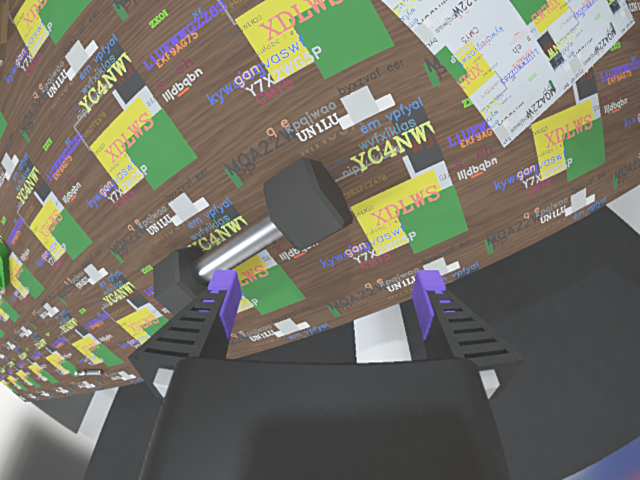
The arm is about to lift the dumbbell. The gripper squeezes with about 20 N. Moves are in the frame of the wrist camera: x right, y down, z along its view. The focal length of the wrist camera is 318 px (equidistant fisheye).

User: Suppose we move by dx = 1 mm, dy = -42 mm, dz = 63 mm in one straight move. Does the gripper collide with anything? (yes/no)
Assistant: no
